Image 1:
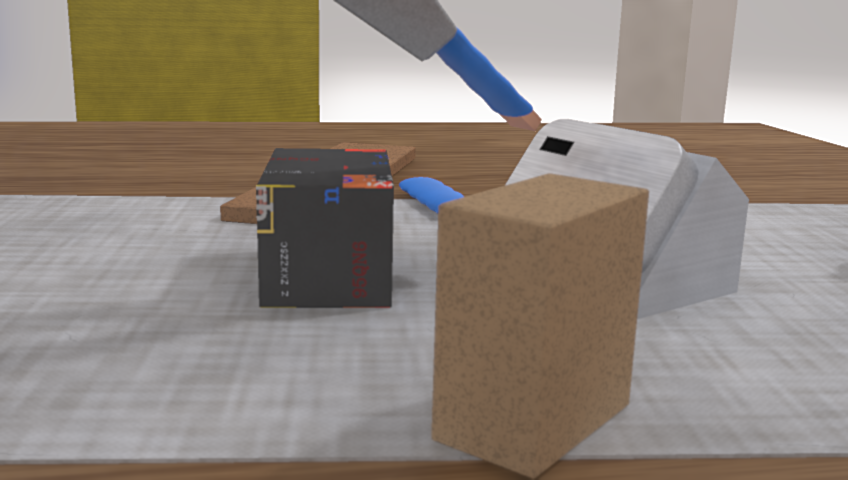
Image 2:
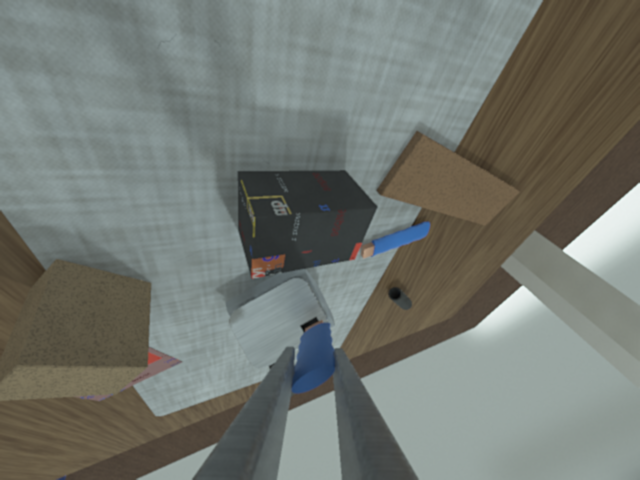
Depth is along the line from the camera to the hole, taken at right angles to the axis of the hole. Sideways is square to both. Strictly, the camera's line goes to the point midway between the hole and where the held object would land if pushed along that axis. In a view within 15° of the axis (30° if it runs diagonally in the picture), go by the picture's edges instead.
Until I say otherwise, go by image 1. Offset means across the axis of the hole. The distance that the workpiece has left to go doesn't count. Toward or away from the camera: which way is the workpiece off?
Away from the camera
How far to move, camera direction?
4.9 mm toward the camera.
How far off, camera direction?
4.9 mm too far from the camera.
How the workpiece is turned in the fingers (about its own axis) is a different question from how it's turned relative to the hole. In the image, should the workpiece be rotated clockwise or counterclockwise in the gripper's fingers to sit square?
clockwise
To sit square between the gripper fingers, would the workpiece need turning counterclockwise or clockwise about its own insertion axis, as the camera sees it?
Clockwise
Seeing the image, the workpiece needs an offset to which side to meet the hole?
The right
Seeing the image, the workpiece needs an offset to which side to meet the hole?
The right
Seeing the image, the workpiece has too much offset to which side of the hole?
The left
